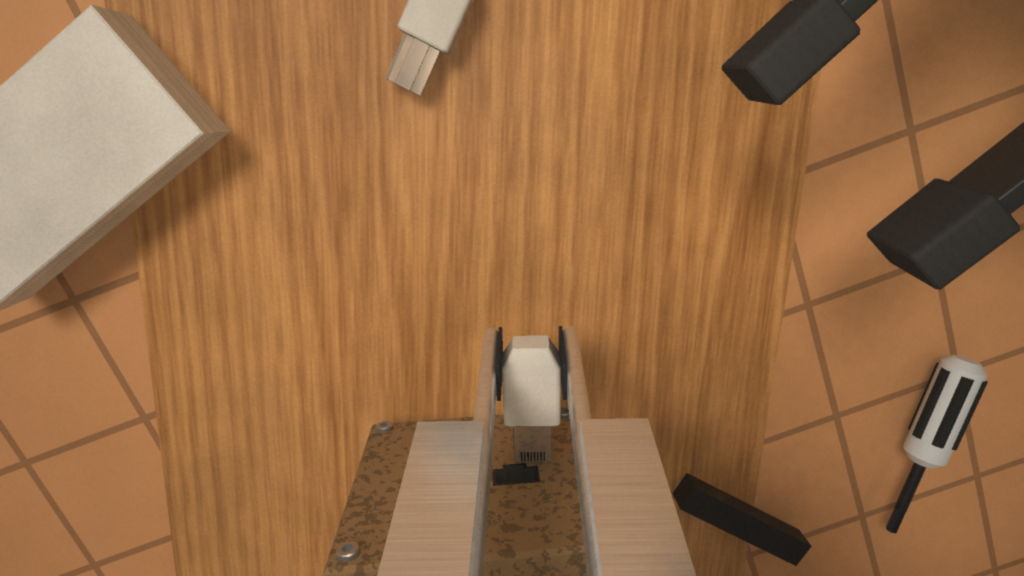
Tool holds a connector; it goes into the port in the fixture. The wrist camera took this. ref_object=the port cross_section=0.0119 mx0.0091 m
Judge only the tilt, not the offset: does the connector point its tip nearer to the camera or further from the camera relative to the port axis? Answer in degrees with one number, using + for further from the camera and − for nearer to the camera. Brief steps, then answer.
If it were straight, the connector would be seen about 60° from end-on
It's seen about 53° from end-on
Its tail end leans 60 - 53 = 7° nearer to the camera, so its tip points further from the camera
Answer: 7
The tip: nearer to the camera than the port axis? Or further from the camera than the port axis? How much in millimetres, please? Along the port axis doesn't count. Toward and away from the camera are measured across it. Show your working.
Tip at (532, 455), port at (515, 475)
Gap along the axis ≈ 0.7 mm
Pushed straight in, it lands at (533, 457)
Its miss has a component of 16.8 px further from the camera
Scale that way ≈ 1.76 px/mm
Offset = 16.8 / 1.76 = 9.5 mm
Answer: further, 9.5 mm
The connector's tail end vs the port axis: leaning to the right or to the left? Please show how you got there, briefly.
Tip at (532, 455)
30 mm back along its center line: (531, 372)
If it were straight, that would be at (527, 366)
The difference has a component of 2.8 px to the right
At about 3.37 px/mm, that's 2.8 / 3.37 = 0.8 mm
Its tail end leans asin(0.8 / 30) = 2° that way, so its tip points to the left
Answer: right
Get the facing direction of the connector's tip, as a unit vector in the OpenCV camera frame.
[0.03, 0.92, 0.39]
